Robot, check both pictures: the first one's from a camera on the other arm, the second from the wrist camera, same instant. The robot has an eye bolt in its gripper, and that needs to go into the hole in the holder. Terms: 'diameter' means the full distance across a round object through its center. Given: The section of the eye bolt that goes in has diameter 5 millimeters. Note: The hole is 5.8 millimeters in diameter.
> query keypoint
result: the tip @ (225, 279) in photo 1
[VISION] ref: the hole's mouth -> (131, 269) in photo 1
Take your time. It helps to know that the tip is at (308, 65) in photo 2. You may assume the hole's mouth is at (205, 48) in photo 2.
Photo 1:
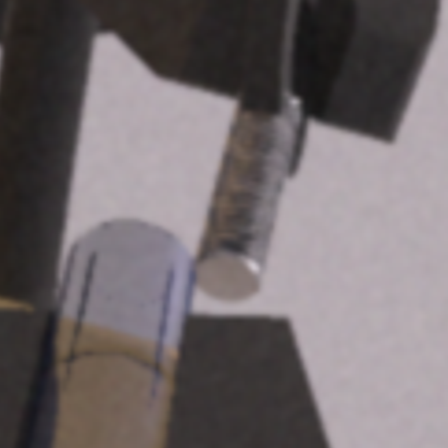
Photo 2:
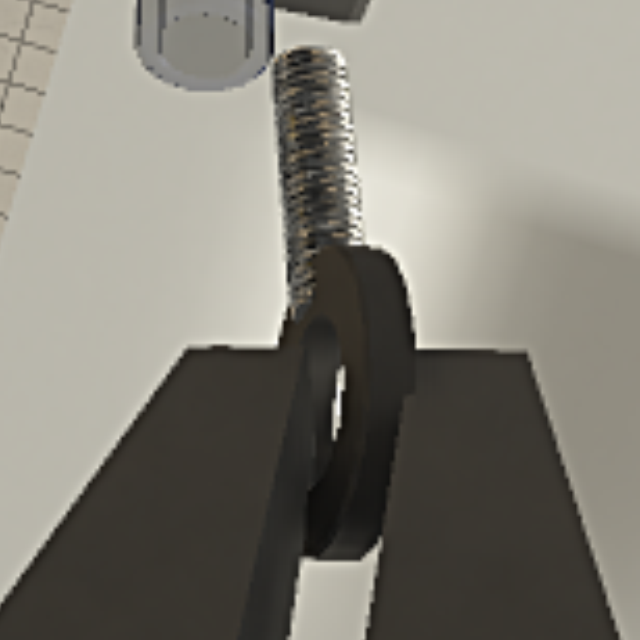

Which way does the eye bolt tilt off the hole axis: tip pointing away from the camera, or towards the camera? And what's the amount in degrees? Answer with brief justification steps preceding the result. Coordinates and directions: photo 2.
If it were straight, the eye bolt would be seen about 45° from end-on
It's seen about 55° from end-on
Its tail end leans 55 - 45 = 10° away from the camera, so its tip points towards the camera
Answer: towards, 10°
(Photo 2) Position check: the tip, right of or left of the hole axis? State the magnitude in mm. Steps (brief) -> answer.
Tip at (308, 65), hole at (205, 48)
Gap along the axis ≈ 1.5 mm
Pushed straight in, it lands at (308, 48)
Its miss has a component of 103.3 px right
Scale that way ≈ 15.73 px/mm
Offset = 103.3 / 15.73 = 6.6 mm
Answer: right, 6.6 mm
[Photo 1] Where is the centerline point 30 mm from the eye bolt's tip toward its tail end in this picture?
(292, 11)
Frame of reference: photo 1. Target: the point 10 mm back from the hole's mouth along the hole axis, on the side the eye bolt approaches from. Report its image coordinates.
(146, 187)
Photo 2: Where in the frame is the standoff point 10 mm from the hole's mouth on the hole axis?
(203, 162)
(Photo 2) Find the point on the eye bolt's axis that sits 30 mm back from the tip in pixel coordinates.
(345, 484)
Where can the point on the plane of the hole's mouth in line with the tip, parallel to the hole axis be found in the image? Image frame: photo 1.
(224, 292)
